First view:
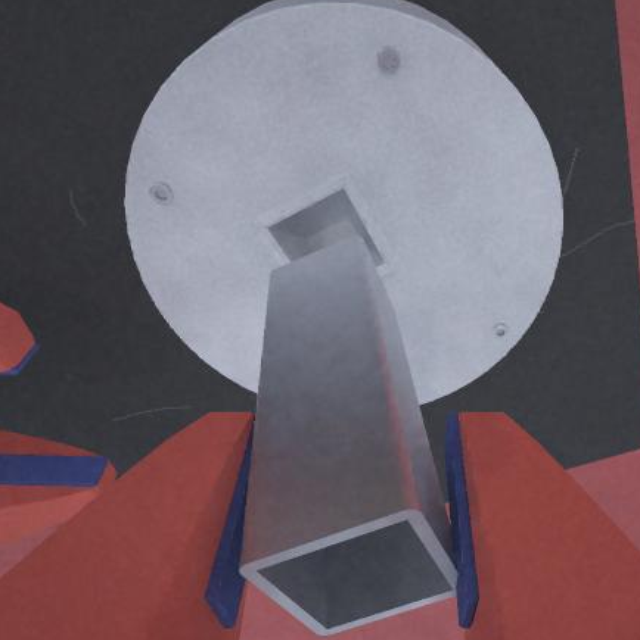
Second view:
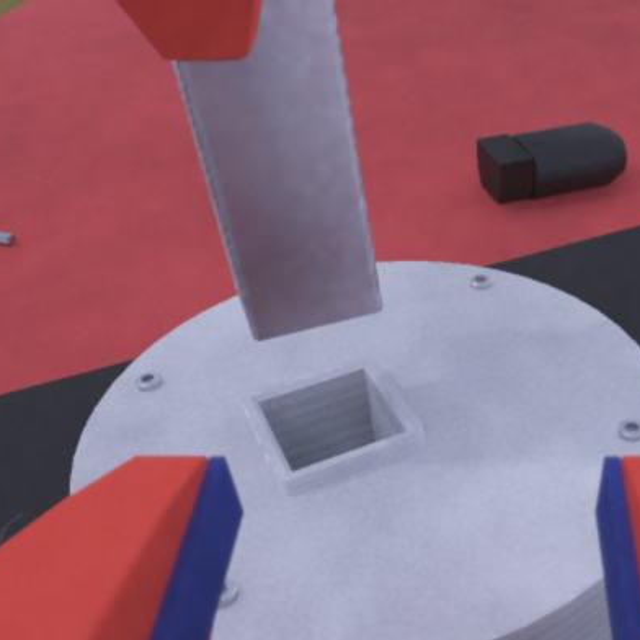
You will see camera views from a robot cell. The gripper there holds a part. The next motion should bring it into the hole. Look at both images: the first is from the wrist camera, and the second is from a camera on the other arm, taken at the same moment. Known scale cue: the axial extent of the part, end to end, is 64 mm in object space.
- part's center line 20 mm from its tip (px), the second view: (279, 173)
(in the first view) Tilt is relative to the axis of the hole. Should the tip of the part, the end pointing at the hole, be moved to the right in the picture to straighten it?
Yes
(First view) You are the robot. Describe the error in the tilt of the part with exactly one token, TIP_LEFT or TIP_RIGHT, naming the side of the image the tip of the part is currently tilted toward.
TIP_LEFT
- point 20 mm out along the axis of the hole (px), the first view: (322, 293)
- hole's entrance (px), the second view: (329, 412)
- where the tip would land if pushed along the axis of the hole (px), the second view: (328, 402)
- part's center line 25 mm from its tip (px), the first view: (342, 367)
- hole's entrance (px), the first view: (327, 248)
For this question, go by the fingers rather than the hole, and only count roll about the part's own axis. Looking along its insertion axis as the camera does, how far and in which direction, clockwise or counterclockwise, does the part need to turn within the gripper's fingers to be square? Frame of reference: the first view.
It needs to turn 20° clockwise in the fingers.
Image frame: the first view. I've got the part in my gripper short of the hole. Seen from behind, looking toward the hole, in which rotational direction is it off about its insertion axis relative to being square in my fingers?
Counter-clockwise
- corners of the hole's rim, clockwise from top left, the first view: (266, 229), (343, 189), (385, 265), (314, 297)
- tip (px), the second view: (307, 299)
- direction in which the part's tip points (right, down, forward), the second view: [0.07, 0.79, 0.60]
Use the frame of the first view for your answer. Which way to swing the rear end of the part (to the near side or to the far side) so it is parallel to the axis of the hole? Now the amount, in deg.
3 deg to the far side
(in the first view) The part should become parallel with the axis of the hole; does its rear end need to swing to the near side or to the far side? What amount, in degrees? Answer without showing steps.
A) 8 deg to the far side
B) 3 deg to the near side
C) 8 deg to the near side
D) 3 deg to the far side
D
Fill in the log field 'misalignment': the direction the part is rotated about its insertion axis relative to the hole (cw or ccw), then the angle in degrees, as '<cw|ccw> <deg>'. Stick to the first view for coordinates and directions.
cw 5
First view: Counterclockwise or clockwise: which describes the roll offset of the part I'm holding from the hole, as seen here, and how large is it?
Clockwise, 5°.
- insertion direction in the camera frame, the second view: [0.03, 0.74, 0.68]
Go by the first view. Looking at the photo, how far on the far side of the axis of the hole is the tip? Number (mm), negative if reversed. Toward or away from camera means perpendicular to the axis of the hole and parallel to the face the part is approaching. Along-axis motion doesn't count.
-0.9
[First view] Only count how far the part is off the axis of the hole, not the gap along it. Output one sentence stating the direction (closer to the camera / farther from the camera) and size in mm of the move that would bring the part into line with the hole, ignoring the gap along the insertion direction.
Move it 0.9 mm farther from the camera.
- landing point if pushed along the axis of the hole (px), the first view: (339, 246)
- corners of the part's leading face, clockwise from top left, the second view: (235, 288), (352, 262), (385, 310), (254, 342)
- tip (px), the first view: (335, 294)
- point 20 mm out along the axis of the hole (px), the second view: (309, 315)
